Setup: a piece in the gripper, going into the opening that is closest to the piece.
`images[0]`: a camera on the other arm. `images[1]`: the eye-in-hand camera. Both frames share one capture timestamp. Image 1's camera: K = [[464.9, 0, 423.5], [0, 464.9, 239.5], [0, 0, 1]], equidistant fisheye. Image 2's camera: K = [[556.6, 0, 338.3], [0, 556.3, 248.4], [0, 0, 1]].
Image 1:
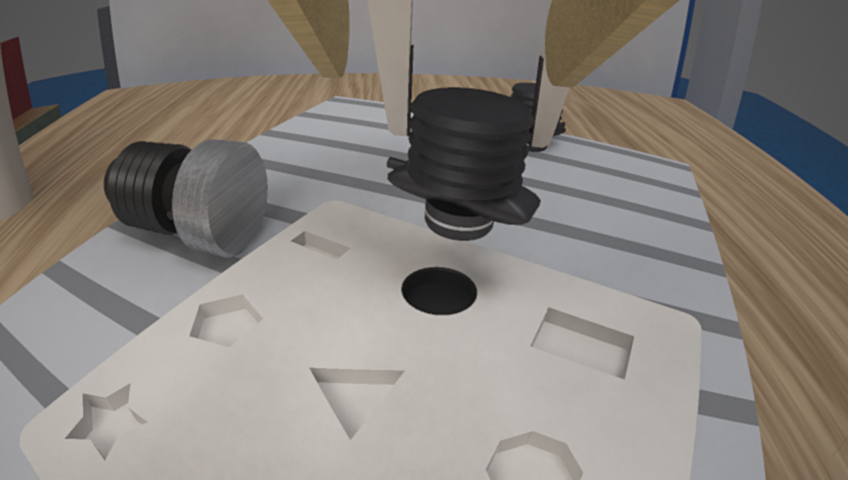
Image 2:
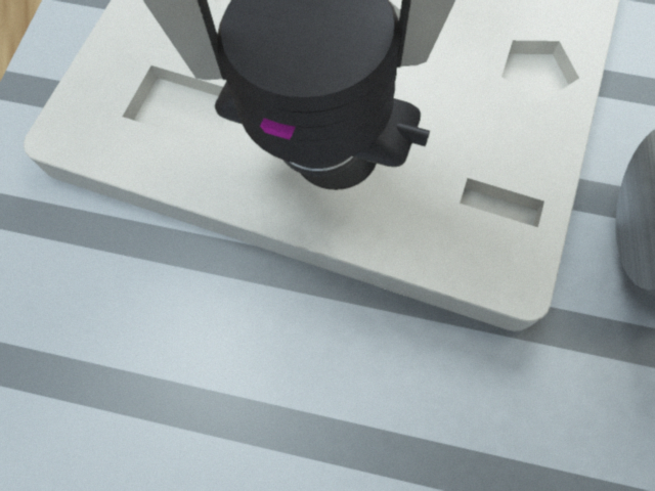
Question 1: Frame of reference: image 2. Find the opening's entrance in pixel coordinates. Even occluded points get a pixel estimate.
(335, 151)
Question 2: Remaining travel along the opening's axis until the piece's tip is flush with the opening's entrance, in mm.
26 mm
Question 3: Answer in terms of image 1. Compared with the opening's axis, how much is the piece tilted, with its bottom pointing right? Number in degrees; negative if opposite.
-1
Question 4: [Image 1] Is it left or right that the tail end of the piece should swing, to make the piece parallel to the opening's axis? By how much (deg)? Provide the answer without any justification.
left, 1°
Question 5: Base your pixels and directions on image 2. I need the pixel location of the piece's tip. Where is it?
(320, 139)
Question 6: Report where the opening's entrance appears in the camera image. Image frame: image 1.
(439, 289)
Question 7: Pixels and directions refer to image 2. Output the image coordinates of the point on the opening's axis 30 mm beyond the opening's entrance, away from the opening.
(334, 102)
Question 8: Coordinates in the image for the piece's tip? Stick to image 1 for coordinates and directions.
(458, 222)
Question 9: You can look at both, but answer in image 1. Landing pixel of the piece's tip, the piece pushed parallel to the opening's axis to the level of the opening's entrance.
(453, 274)
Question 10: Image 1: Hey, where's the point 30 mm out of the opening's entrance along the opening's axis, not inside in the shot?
(444, 226)
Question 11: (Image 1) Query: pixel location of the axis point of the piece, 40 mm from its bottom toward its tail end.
(470, 126)
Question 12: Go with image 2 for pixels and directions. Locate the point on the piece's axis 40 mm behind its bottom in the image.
(310, 51)
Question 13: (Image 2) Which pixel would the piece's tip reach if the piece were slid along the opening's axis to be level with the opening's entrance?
(322, 178)
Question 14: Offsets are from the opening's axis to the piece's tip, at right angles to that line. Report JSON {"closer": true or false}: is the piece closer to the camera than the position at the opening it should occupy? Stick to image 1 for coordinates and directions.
{"closer": false}
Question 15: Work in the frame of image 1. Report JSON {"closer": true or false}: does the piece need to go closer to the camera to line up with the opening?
{"closer": true}
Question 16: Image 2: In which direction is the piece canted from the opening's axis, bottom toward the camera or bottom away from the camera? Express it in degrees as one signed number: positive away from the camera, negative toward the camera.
-1
